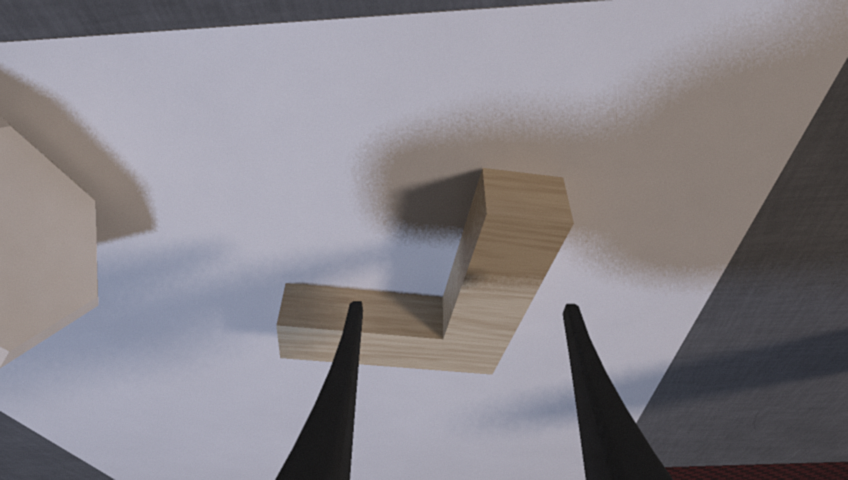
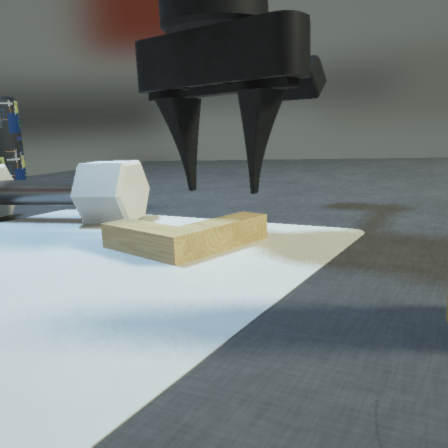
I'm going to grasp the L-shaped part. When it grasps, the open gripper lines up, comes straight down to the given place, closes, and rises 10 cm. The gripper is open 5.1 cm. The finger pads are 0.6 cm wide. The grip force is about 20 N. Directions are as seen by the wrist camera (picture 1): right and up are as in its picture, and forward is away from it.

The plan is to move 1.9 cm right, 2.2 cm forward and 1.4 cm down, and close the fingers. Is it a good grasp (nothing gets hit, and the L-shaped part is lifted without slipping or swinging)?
No
